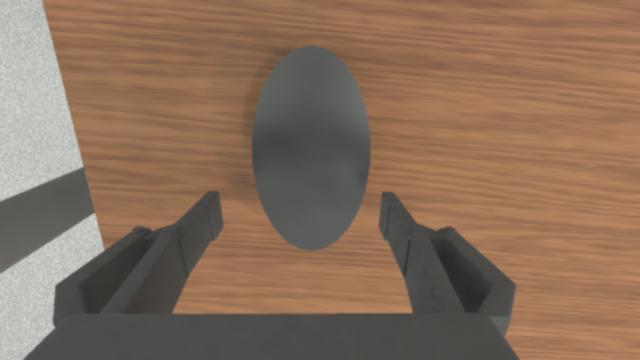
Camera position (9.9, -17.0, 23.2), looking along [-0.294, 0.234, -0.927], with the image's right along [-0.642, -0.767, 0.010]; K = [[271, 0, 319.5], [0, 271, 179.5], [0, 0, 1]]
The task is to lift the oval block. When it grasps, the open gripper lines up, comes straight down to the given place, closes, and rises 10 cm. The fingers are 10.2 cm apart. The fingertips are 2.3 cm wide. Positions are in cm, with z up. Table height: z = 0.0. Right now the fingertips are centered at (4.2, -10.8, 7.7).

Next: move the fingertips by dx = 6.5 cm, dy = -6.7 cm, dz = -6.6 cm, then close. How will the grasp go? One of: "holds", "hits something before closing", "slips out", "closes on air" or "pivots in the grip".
slips out
